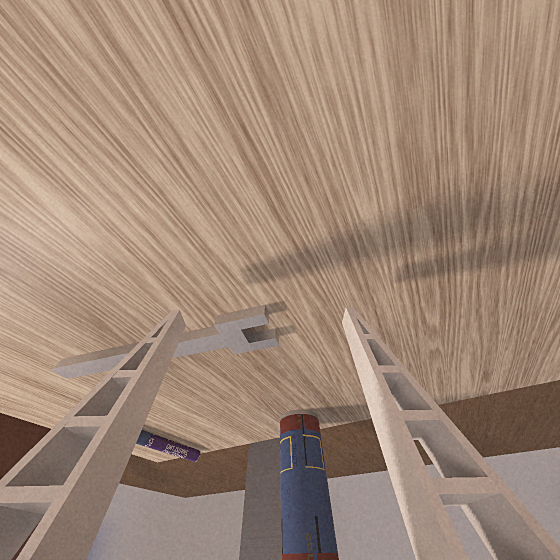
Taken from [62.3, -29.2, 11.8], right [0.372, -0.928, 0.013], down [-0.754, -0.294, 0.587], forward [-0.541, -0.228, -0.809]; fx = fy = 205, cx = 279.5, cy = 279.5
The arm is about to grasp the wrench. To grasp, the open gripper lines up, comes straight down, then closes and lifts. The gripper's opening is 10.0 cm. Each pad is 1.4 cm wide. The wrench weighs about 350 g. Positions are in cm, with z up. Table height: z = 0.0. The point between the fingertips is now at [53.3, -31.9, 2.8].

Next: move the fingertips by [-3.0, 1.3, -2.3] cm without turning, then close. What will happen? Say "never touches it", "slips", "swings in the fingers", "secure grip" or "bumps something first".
secure grip
